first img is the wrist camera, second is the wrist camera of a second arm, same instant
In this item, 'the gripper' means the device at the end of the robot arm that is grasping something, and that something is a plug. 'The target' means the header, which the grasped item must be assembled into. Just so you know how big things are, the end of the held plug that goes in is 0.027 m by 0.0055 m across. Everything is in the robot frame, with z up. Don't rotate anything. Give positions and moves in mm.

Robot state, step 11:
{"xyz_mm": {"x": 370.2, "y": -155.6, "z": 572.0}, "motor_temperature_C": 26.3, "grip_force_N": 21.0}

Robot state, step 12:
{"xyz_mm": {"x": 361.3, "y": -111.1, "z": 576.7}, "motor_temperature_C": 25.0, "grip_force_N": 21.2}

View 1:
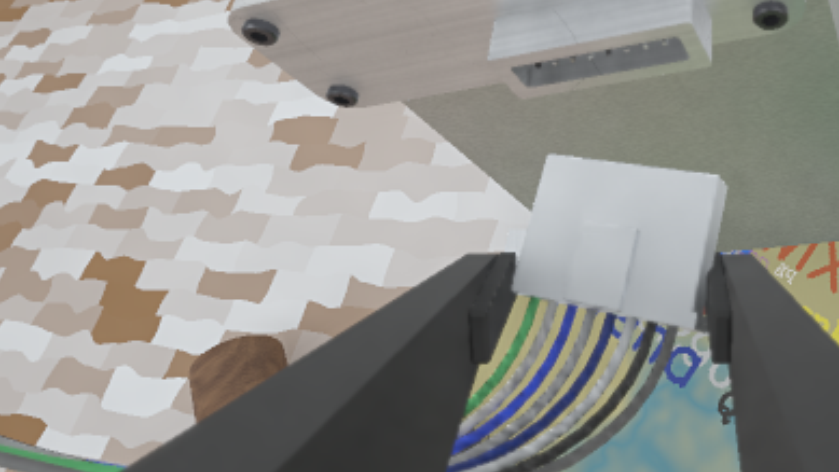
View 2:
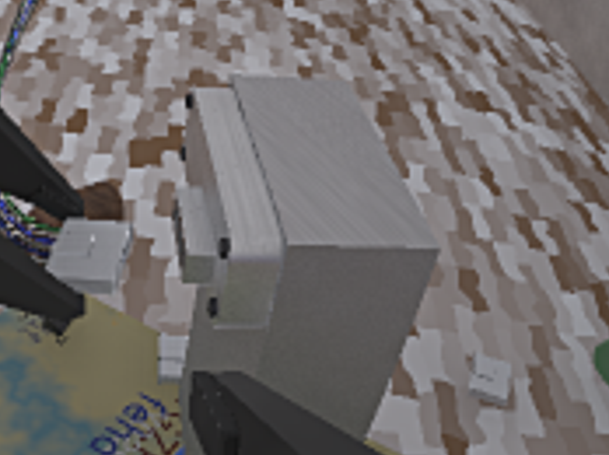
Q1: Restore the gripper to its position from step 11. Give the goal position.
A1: {"x": 370.2, "y": -155.6, "z": 572.0}
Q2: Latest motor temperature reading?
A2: 25.0 C
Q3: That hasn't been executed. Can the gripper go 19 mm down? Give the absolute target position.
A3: {"x": 361.3, "y": -111.1, "z": 557.7}
